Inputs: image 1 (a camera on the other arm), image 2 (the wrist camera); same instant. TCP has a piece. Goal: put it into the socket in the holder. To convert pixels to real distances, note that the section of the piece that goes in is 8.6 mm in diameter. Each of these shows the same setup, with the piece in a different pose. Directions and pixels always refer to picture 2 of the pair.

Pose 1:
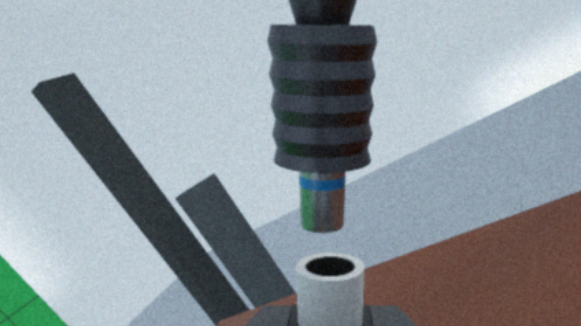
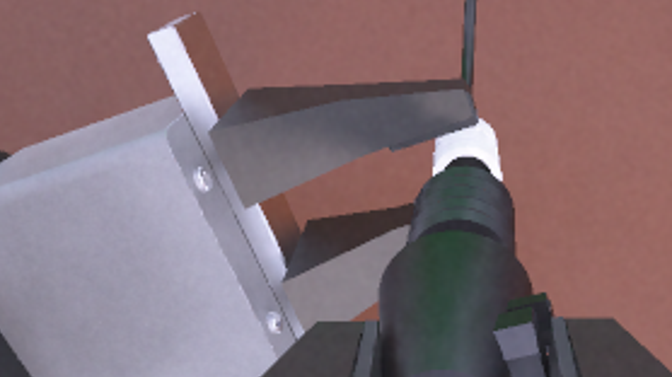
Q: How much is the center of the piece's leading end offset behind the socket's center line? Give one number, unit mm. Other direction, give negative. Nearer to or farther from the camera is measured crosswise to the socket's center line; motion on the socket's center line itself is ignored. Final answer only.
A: -2

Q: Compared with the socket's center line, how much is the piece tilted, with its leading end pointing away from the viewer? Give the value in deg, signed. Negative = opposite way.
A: -1

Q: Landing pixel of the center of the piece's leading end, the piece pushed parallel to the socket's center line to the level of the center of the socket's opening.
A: (466,172)

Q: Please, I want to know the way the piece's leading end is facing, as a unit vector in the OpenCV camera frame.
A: [0.04, -0.52, 0.86]

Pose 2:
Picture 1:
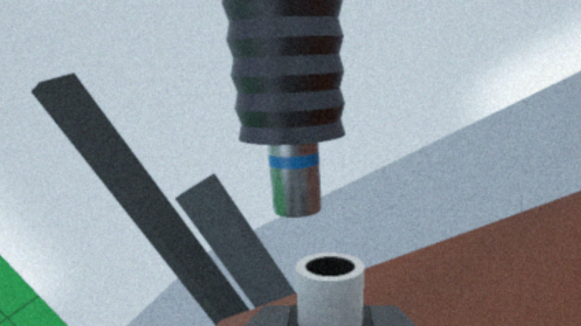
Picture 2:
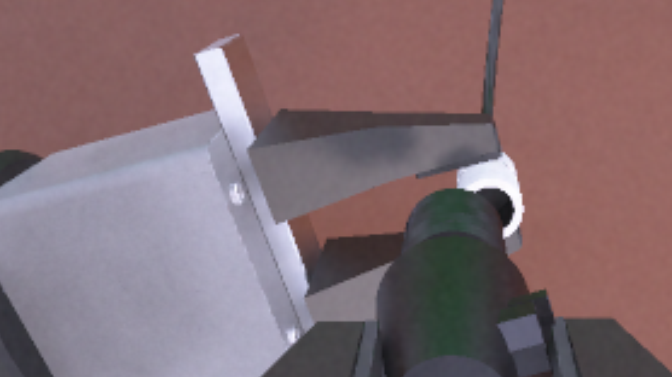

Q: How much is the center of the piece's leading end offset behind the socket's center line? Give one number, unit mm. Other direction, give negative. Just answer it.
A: -4

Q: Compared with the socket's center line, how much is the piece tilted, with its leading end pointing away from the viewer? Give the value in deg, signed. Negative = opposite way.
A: 2

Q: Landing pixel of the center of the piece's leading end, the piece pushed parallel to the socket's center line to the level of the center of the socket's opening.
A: (454,191)

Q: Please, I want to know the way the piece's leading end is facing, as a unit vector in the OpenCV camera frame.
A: [0.00, -0.43, 0.90]

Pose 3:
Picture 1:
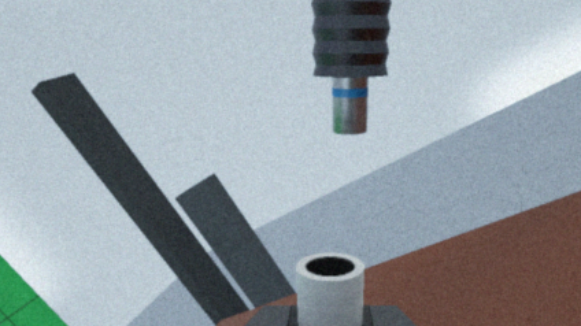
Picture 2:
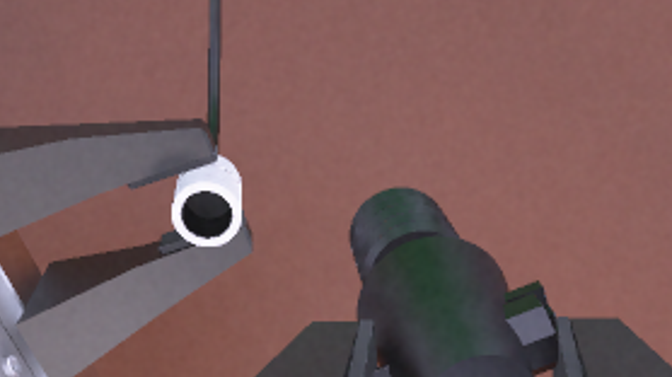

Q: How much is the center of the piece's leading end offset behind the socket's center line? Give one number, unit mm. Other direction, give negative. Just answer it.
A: -1

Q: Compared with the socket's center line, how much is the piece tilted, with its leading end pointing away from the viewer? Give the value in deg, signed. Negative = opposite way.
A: 0

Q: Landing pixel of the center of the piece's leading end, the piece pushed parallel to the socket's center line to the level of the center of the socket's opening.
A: (373,183)

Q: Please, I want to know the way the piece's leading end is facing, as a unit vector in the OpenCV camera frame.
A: [-0.22, -0.43, 0.87]

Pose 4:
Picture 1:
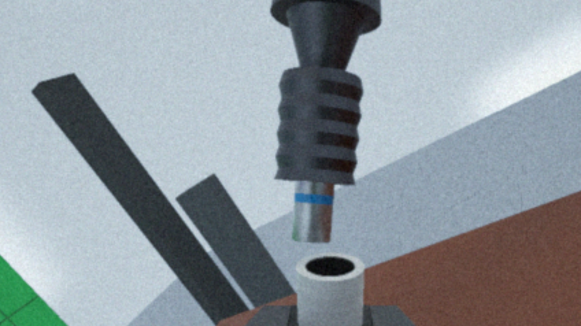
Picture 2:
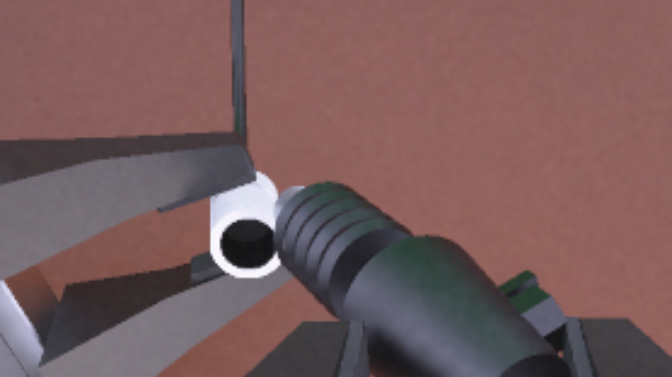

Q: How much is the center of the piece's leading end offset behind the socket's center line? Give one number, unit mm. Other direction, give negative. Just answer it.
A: -6

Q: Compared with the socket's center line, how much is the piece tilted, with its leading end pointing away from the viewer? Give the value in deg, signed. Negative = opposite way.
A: -1

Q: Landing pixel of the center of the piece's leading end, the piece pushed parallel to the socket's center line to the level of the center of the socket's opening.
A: (295,205)

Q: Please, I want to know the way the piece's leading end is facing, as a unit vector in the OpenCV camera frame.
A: [-0.52, -0.43, 0.74]
